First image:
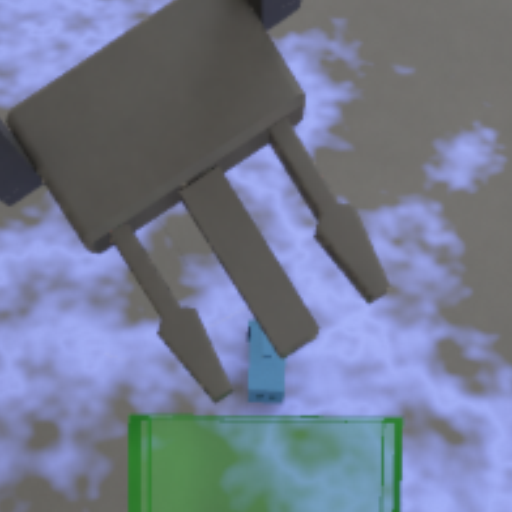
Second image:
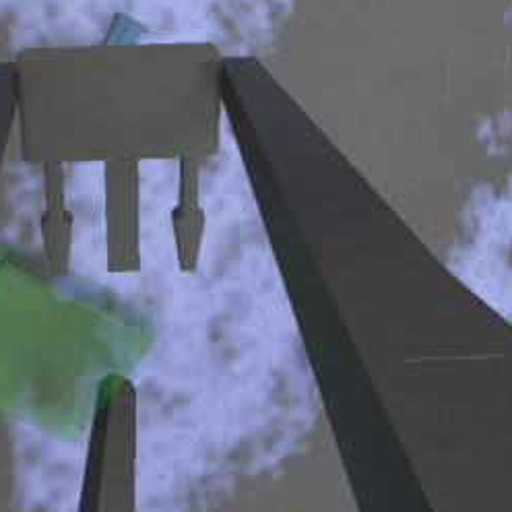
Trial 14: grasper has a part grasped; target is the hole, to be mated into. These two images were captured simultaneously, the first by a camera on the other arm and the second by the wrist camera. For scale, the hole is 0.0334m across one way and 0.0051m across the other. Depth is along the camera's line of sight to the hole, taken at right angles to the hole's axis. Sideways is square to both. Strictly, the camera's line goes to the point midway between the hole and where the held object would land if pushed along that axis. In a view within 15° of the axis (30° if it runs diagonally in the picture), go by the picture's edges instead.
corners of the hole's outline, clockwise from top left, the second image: (9, 246), (144, 313), (145, 331), (5, 263)
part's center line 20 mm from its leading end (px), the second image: (121, 183)
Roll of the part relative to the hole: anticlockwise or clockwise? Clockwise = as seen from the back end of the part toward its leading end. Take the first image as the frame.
anticlockwise
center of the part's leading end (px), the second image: (123, 266)
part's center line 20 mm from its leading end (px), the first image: (225, 224)
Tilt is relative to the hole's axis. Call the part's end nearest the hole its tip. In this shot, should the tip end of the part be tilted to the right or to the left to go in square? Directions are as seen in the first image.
It should be tilted to the left.
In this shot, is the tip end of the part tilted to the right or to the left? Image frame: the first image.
It's tilted to the right.
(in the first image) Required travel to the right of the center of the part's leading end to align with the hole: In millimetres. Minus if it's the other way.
-5
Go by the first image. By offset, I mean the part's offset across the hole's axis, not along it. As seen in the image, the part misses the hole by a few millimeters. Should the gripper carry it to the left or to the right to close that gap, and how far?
To the left, 5 mm
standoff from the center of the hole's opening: 10 mm
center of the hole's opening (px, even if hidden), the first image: (266, 418)
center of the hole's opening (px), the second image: (78, 289)
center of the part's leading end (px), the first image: (301, 346)
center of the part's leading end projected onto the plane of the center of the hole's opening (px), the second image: (97, 300)
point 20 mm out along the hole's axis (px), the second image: (128, 221)
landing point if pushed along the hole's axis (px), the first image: (300, 418)
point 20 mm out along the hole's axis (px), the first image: (268, 276)
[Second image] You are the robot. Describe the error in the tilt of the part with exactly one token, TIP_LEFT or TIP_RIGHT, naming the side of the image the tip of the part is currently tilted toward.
TIP_RIGHT
